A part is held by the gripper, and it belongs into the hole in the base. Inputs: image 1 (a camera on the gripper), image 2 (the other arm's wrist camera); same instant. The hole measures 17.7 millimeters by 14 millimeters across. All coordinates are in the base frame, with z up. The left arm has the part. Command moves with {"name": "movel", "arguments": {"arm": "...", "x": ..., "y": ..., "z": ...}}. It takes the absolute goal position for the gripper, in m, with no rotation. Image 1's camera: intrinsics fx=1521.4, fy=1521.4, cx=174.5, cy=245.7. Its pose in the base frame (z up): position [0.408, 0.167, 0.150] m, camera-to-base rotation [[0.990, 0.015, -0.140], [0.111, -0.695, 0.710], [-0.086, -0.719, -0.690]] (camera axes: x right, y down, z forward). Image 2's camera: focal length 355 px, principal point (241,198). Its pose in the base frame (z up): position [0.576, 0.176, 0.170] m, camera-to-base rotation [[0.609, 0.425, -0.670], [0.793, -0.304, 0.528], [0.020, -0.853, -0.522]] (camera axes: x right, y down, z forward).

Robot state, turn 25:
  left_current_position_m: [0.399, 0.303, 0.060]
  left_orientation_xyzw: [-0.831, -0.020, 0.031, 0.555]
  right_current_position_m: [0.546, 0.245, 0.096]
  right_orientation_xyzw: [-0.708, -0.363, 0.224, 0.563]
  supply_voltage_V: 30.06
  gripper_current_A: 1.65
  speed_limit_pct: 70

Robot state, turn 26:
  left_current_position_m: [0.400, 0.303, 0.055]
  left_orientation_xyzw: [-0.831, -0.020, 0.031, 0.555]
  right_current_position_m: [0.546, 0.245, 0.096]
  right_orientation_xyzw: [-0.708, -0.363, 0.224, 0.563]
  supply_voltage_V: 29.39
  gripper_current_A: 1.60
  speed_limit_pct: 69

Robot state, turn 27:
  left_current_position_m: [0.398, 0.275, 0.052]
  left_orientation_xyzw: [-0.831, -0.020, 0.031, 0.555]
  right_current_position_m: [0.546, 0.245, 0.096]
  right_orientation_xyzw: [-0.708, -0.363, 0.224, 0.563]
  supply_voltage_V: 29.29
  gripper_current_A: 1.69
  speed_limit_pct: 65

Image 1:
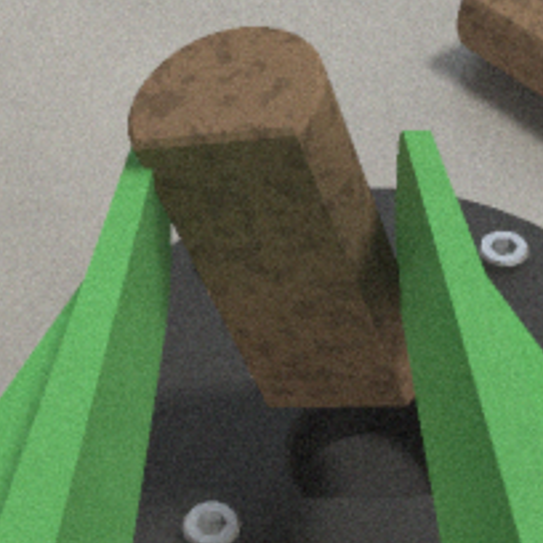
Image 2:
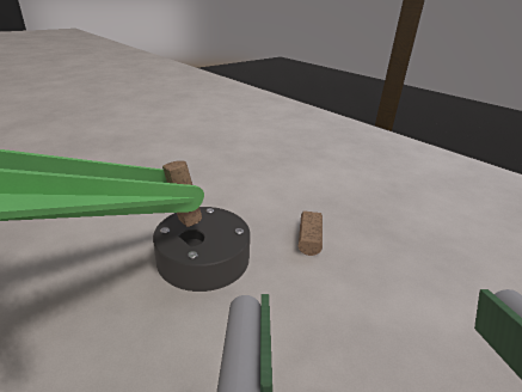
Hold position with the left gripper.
{"name": "movel", "arguments": {"arm": "left", "x": 0.398, "y": 0.275, "z": 0.052}}
